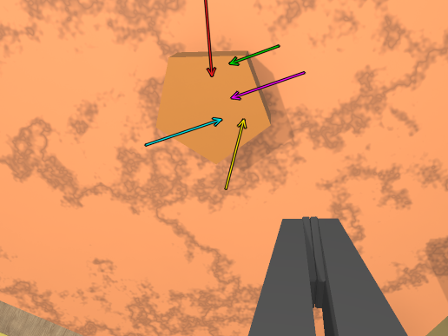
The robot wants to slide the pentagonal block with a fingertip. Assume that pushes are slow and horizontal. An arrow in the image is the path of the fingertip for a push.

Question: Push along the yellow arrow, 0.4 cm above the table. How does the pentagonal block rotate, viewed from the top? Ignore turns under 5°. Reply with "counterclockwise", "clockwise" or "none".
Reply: counterclockwise

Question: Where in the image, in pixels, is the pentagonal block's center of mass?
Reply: [213, 103]

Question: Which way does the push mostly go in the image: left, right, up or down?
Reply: up

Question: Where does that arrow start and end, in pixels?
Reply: From [225, 188] to [243, 120]
